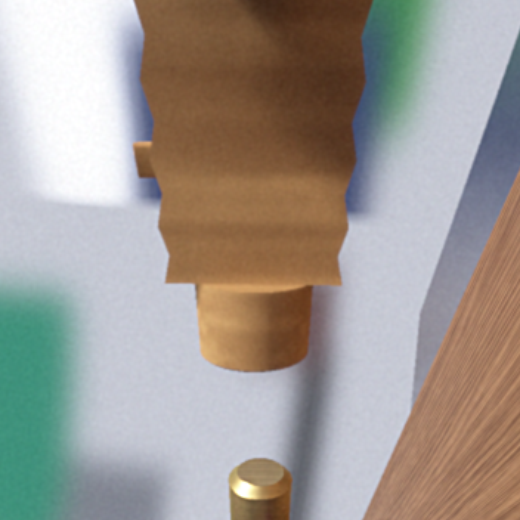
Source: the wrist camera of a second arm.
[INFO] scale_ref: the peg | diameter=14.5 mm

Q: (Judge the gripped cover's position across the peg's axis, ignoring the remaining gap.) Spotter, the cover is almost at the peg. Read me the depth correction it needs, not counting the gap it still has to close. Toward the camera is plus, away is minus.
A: -2.0 mm
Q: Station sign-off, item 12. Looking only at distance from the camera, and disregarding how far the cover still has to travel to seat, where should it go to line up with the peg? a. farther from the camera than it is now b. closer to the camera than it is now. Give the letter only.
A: a
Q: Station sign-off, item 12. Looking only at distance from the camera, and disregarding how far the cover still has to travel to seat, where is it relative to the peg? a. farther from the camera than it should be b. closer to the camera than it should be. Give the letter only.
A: b
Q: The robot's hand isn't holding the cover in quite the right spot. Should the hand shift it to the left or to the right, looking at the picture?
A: It should shift it to the right.
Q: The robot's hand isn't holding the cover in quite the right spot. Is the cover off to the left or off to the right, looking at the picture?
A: It's off to the left.
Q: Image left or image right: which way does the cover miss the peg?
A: Image left
